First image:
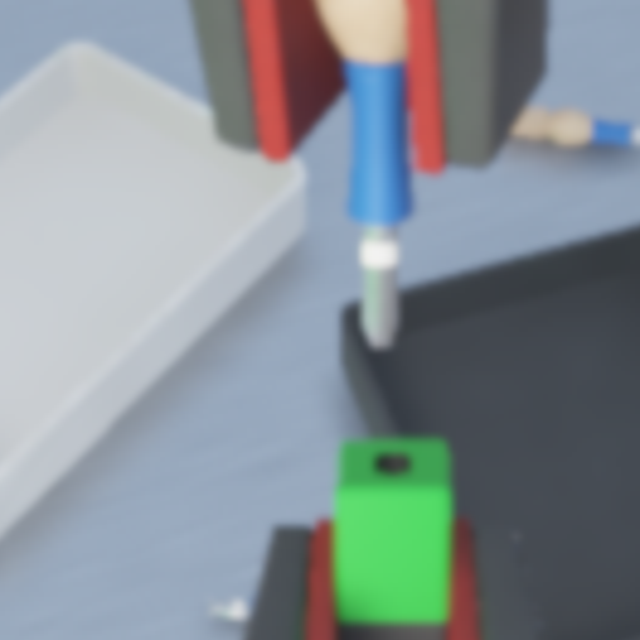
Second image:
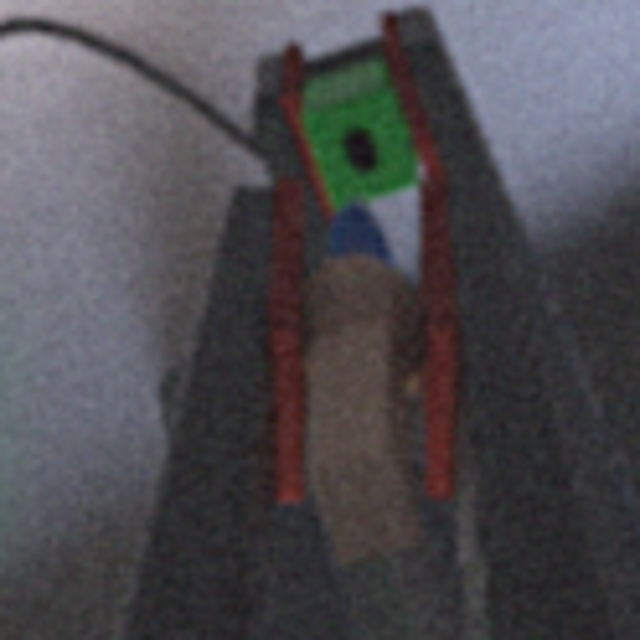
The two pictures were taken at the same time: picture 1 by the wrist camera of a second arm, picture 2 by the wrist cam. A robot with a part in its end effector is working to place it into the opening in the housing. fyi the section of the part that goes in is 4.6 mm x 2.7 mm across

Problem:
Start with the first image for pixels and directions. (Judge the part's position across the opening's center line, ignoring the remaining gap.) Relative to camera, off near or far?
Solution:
Near
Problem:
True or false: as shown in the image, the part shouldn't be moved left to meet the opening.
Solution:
True
